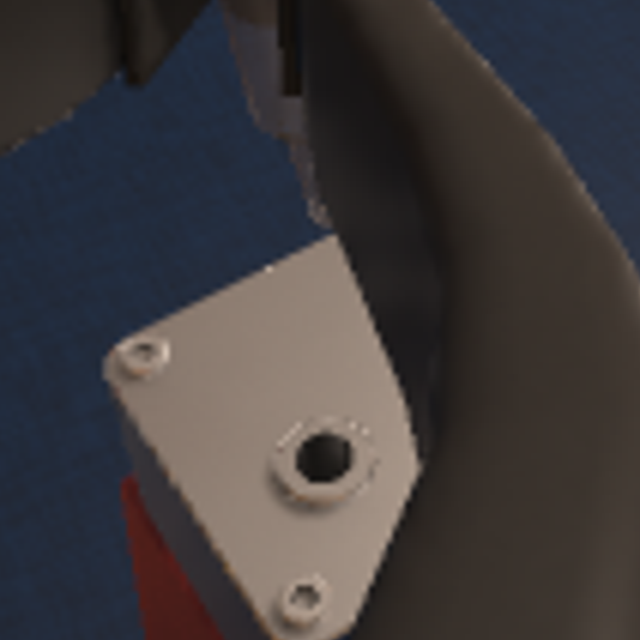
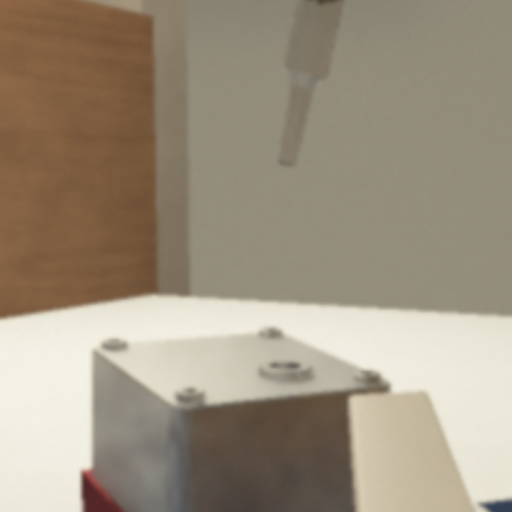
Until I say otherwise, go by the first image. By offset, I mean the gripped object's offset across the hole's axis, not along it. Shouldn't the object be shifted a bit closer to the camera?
Yes
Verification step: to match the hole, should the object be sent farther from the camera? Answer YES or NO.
NO
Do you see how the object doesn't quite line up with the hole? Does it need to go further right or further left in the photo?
It needs to go further left.
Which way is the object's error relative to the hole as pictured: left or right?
Right
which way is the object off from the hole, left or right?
right
